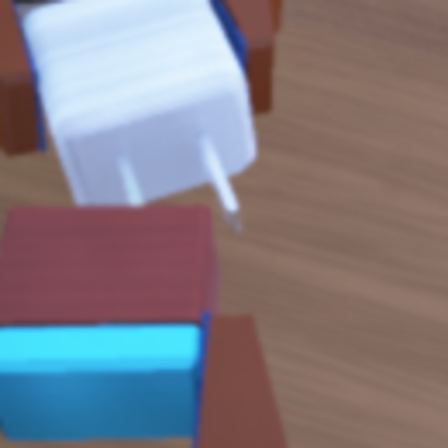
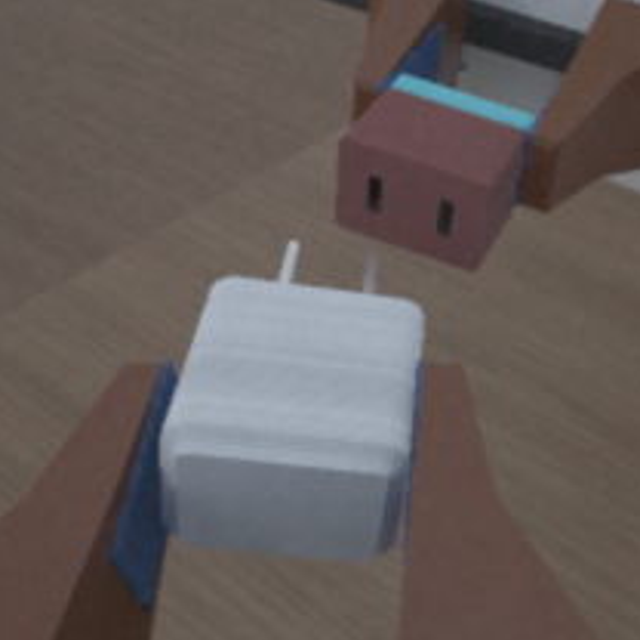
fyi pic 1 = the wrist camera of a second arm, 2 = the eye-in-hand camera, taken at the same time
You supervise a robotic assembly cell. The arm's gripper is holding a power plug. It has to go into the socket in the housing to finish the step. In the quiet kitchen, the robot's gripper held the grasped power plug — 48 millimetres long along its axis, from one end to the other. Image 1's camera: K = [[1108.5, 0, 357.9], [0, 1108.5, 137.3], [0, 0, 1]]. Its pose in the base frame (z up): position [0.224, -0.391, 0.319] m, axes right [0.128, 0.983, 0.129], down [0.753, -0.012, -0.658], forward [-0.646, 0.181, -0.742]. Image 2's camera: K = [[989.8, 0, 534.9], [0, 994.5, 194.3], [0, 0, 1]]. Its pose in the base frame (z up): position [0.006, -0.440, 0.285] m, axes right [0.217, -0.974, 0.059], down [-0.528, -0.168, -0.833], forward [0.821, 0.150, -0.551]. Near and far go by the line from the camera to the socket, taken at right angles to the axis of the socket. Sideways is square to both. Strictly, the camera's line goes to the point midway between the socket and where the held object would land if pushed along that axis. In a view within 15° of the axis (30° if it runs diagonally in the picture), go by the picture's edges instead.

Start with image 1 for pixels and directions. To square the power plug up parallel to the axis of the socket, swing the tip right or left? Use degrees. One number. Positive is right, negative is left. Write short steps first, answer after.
Tip at x=194, y=234
30 mm back along its center line: x=143, y=100
If it were straight, that would be at x=206, y=92
The difference has a component of 62.0 px left
At about 6.13 px/mm, that's 62.0 / 6.13 = 10.1 mm
Its tail end leans asin(10.1 / 30) = 20° that way, so its tip points right
Answer: -20
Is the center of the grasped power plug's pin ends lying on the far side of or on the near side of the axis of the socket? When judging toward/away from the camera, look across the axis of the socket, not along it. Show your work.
Image 1: tip at x=194, y=234, socket at x=118, y=249
Image 2: tip at x=332, y=260, socket at x=409, y=206
Let g be the gap along the axis, d the offset away from image 1's camera, and s the offset to the right in image 1
s ≈ 10.3 mm
In image 1 it looks 3.4 mm out along the axis: 0.8 g - 0.6 d + 0.02 s = 3.4
In image 2 it looks 14.5 mm out along the axis: 0.68 g + 0.6 d + 0.42 s = 14.5
Solving: g = 9.0 mm, d = 6.7 mm
Answer: far side
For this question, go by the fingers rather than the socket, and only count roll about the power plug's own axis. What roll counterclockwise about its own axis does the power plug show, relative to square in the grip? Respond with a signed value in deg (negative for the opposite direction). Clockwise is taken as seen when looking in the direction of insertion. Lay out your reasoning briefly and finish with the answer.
Across its tip, its midline runs from x=147, y=250 to x=240, y=220
Square in the fingers, that would run from x=146, y=244 to x=240, y=225
So it's rolled about 10° clockwise
Answer: -10
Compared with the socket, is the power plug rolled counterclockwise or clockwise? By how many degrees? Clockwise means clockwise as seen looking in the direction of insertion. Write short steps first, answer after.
Across its tip, its midline runs from x=147, y=250 to x=240, y=220
Matched to the socket, that would run from x=147, y=248 to x=240, y=221
So it's rolled about 3° clockwise
Answer: clockwise, 3°
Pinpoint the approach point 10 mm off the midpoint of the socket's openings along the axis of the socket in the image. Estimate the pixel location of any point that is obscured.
x=126, y=192
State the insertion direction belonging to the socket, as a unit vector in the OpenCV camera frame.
[0.03, 0.73, -0.68]
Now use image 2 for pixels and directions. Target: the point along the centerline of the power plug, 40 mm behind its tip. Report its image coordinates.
x=290, y=461
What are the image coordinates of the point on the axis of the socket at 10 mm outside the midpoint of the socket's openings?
x=382, y=241
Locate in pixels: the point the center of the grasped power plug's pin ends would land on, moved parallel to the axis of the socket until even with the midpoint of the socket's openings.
x=357, y=229
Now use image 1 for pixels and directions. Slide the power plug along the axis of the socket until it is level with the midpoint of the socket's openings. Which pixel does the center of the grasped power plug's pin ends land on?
x=189, y=284
